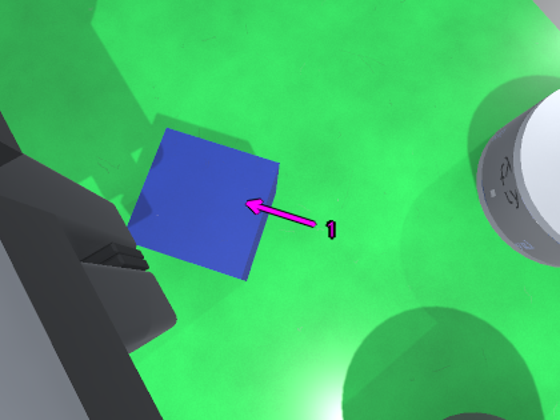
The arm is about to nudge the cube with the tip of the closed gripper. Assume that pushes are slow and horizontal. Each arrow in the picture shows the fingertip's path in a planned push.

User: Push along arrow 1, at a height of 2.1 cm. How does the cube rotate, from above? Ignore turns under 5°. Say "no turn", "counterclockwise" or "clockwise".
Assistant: counterclockwise
